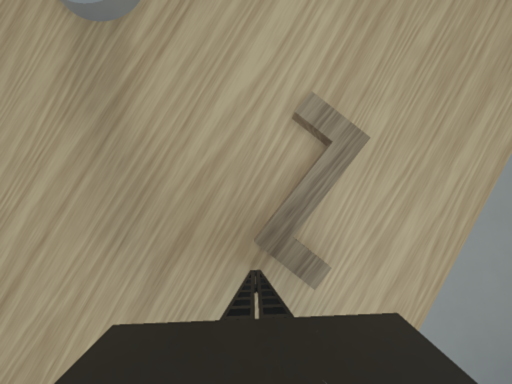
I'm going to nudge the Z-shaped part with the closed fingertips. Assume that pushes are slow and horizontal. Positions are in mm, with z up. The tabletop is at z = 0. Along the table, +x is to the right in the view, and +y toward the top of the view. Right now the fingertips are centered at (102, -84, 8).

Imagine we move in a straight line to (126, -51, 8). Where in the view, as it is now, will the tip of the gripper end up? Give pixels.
(281, 234)

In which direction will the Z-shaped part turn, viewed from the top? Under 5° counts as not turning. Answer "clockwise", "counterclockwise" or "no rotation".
no rotation

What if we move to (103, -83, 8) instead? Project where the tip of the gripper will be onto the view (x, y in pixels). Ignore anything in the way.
(256, 269)

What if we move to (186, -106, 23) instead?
(356, 305)

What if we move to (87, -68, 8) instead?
(238, 253)

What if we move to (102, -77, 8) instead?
(255, 263)

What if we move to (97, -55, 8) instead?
(249, 238)
